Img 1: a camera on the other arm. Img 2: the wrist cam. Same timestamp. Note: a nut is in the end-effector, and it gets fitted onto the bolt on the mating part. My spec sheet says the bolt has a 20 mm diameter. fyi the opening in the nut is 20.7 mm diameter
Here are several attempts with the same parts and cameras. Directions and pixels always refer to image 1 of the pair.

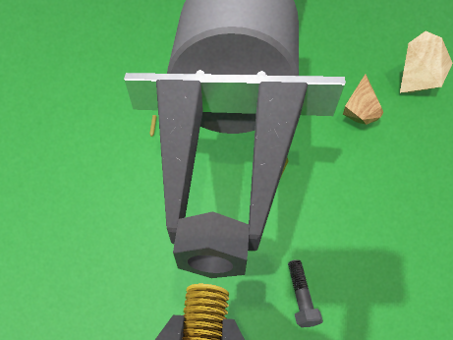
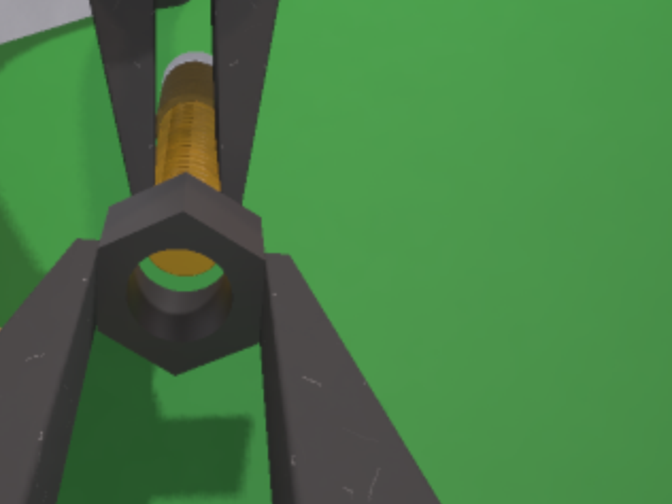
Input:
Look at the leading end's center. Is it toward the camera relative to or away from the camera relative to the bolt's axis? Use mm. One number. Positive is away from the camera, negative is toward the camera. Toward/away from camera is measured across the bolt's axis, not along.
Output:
-4
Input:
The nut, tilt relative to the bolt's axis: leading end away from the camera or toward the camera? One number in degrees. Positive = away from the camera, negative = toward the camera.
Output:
0
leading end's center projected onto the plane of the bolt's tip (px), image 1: (207, 287)

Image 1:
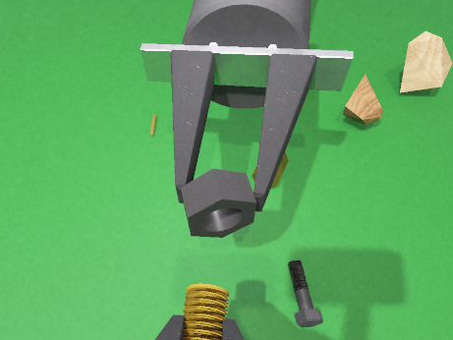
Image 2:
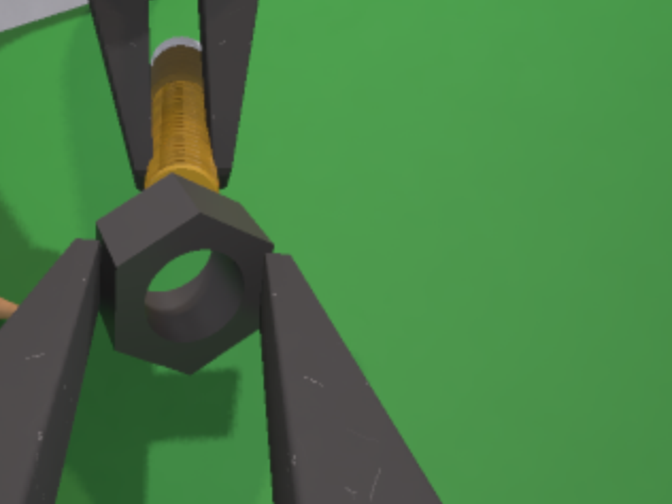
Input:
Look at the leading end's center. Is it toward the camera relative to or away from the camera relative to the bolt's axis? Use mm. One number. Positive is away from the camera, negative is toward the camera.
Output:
-6
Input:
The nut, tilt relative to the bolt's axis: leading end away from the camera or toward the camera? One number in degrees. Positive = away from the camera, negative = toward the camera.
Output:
-2
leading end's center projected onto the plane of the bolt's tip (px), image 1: (215, 287)

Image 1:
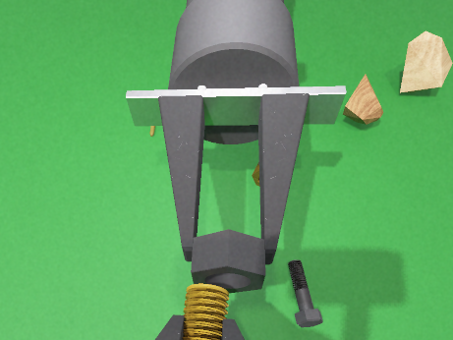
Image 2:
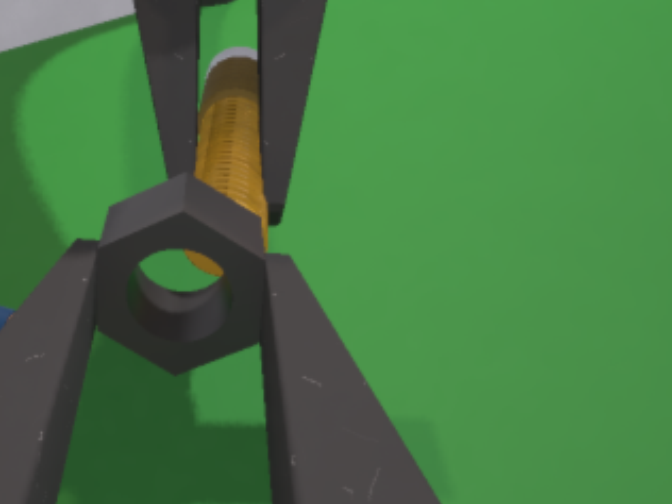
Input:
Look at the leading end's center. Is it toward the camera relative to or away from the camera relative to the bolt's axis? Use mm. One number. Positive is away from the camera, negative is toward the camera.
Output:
0
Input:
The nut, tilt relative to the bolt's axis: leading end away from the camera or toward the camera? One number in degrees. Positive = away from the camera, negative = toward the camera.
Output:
0
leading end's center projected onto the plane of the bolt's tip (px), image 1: (226, 292)
